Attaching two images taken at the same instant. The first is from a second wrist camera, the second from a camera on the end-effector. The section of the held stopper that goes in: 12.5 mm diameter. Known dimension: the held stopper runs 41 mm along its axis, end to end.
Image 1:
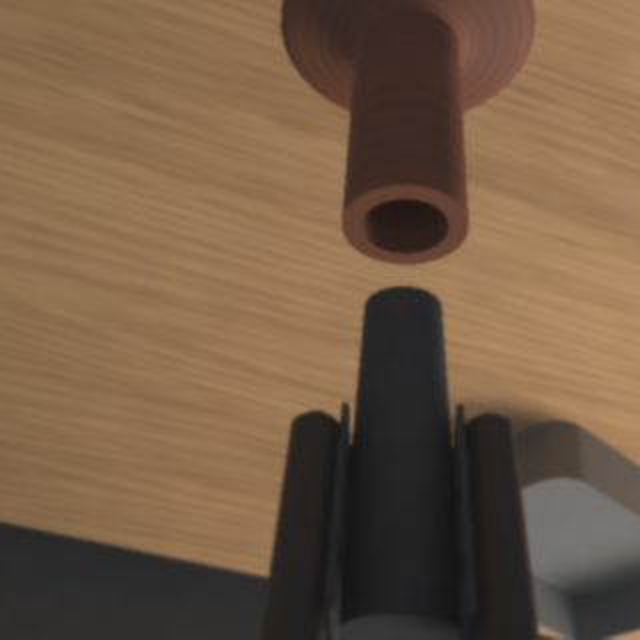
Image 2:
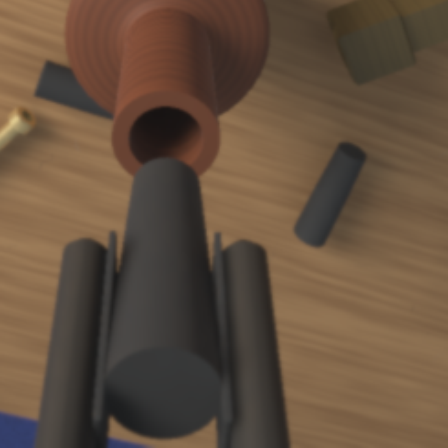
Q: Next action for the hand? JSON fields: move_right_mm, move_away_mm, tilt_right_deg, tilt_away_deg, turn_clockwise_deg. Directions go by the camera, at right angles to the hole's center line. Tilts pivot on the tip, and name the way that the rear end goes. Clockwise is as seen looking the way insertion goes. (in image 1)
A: {"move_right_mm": 0.1, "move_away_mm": 0.3, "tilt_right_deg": 0, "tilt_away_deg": 0, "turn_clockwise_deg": 0}
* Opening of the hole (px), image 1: x=405, y=227
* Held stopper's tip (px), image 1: x=403, y=308
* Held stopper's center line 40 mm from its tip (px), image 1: x=400, y=626
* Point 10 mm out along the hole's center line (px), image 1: x=404, y=281
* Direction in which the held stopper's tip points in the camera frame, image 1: [0.01, -0.73, 0.68]
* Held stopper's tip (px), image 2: x=166, y=187
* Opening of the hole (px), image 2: x=165, y=139
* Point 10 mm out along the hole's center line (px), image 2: x=165, y=170
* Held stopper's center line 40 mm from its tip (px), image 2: x=163, y=390
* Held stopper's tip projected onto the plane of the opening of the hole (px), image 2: x=166, y=141
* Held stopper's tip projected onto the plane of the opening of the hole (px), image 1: x=404, y=226

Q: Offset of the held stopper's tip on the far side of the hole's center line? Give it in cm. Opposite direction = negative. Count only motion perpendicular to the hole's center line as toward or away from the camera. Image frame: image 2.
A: 0.03

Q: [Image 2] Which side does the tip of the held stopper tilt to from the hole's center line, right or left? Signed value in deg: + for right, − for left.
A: 0

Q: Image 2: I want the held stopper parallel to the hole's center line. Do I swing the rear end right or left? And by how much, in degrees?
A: 0 deg
